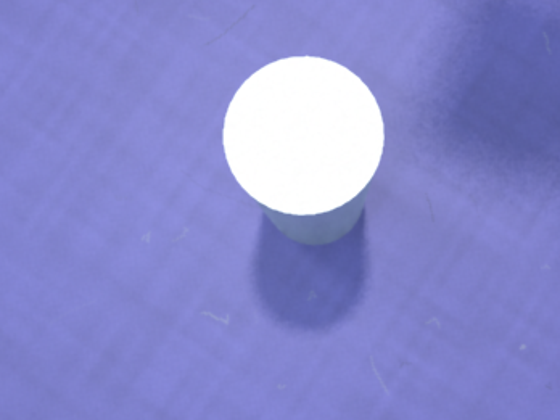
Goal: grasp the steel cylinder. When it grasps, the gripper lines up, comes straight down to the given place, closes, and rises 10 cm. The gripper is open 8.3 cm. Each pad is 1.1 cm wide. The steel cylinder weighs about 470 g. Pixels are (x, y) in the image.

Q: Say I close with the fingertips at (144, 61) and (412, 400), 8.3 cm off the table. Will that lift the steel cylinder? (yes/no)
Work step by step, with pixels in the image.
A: Way in: clear.
The fingers overlap it by 2.2 cm from their tips.
They only catch its edge, so the first finger pushes it aside.
Answer: no
